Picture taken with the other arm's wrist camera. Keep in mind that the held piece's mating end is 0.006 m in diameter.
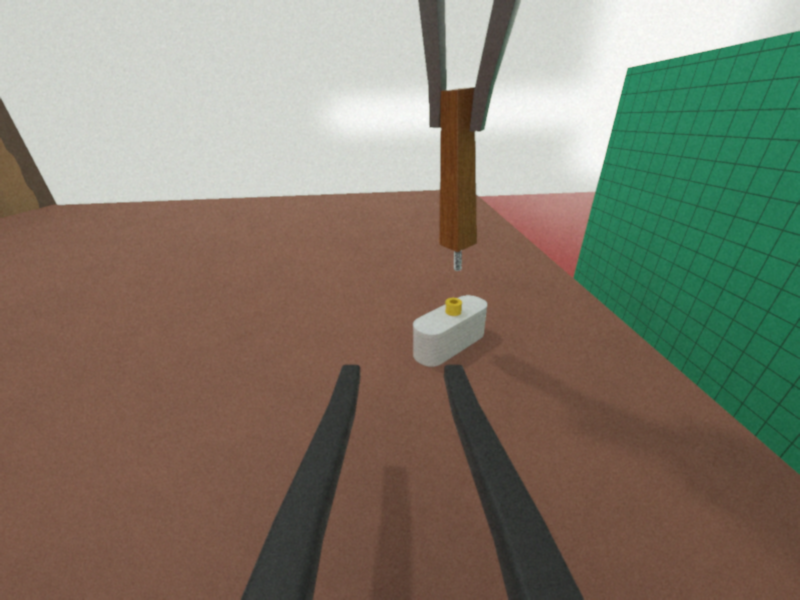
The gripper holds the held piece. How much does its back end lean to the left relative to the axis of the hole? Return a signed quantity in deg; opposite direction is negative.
3
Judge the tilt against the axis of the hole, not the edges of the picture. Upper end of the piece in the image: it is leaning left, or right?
left
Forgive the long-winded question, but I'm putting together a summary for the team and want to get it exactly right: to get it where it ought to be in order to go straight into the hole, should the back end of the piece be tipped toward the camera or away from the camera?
Away
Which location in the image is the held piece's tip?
(457, 269)
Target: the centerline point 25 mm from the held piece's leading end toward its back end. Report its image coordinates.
(457, 239)
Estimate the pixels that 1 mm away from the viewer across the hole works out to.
0.6
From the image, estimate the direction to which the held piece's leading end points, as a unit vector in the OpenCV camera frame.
[0.11, 0.82, 0.56]
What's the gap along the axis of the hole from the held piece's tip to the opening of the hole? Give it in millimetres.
27.7 mm
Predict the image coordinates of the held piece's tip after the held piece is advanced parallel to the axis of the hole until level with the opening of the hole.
(455, 300)
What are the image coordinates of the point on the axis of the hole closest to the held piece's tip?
(455, 270)
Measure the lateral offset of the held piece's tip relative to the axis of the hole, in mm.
2.1 mm
